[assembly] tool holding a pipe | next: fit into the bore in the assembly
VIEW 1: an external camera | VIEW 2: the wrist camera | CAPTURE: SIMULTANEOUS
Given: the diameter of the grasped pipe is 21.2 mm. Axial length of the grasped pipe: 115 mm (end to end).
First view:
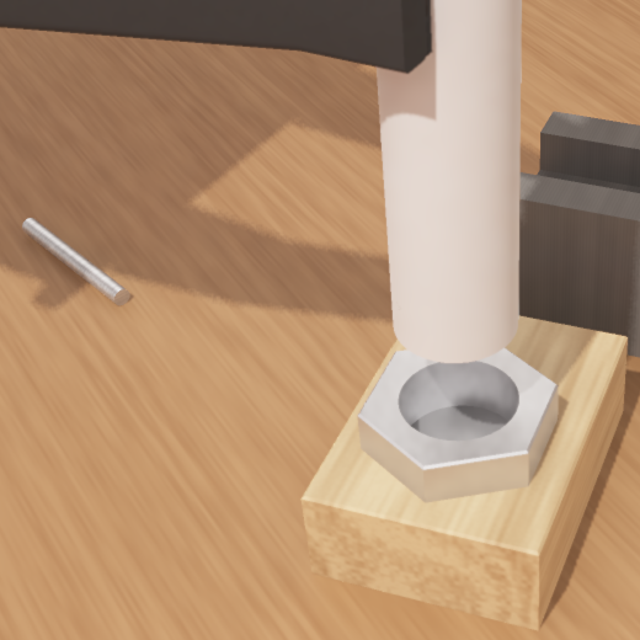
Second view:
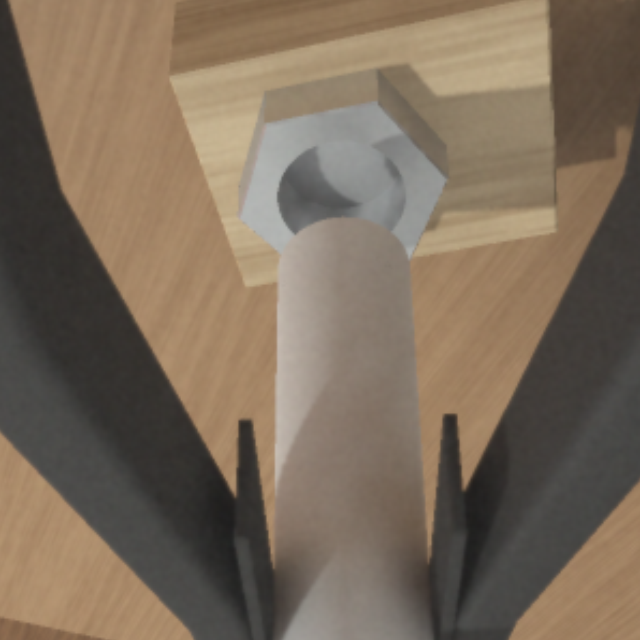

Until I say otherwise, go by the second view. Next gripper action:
It's lined up and straight, so slide it straight in.
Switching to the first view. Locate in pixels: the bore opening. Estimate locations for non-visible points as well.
(458, 398)
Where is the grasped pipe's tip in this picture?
(455, 322)
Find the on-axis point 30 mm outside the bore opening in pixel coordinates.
(453, 262)
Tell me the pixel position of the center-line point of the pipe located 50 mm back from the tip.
(448, 57)
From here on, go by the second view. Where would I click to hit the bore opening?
(341, 199)
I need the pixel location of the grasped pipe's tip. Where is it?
(344, 272)
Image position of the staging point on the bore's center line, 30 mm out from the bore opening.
(344, 330)
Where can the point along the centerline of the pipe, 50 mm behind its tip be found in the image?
(350, 530)
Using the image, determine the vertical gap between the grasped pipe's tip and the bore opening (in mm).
17 mm
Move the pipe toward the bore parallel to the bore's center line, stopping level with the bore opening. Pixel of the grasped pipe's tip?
(342, 199)
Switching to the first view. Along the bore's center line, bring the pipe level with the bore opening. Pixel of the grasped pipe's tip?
(458, 398)
